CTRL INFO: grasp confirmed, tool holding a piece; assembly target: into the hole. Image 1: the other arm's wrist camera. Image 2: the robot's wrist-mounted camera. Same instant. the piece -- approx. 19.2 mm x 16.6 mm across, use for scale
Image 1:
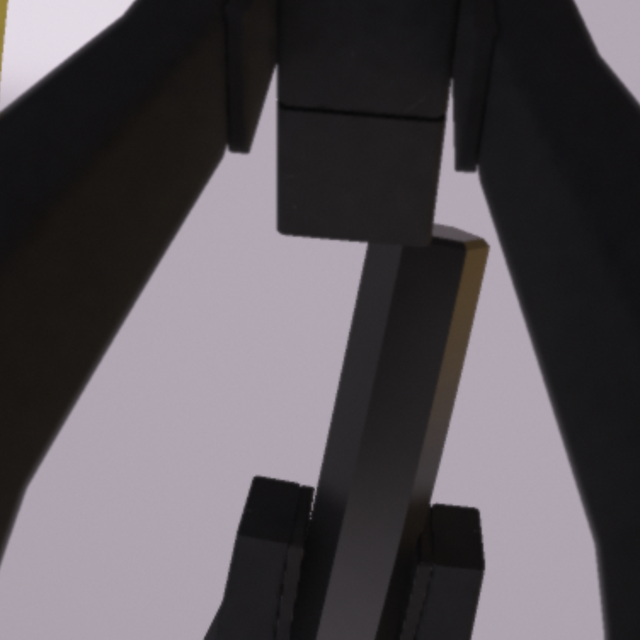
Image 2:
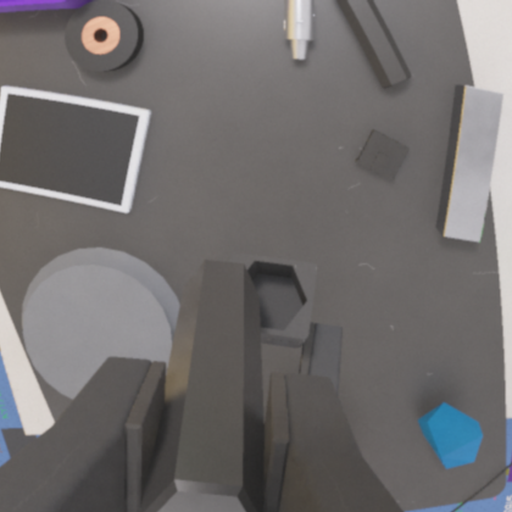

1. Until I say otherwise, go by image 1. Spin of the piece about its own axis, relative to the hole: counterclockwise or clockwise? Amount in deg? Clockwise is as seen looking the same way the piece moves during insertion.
0 degrees
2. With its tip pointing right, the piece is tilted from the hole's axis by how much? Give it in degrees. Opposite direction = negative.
+6
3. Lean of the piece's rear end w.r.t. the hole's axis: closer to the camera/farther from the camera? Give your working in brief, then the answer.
Tip at (432, 229)
50 mm back along its center line: (370, 508)
If it were straight, that would be at (407, 418)
The difference has a component of 116.8 px closer to the camera
At about 4.4 px/mm, that's 116.8 / 4.4 = 26.5 mm
Its rear end leans asin(26.5 / 50) = 32° that way, so its tip points farther from the camera
Final answer: Closer
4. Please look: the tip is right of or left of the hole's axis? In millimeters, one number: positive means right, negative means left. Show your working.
Tip at (432, 229), hole at (357, 198)
Gap along the axis ≈ 4.4 mm
Pushed straight in, it lands at (435, 207)
Its miss has a component of 78.1 px right
Scale that way ≈ 6.46 px/mm
Offset = 78.1 / 6.46 = 12.1 mm
Final answer: +12.1
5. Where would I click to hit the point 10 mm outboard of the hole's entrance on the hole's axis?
(355, 246)
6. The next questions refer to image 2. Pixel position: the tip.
(221, 289)
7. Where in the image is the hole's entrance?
(269, 295)
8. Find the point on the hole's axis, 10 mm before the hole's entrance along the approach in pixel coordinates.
(268, 289)
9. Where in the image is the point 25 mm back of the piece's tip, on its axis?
(217, 337)
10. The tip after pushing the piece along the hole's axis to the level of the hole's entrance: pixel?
(223, 292)
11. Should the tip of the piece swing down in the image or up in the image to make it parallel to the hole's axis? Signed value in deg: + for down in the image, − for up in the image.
+33
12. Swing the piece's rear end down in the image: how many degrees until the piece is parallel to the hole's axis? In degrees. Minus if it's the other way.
-33
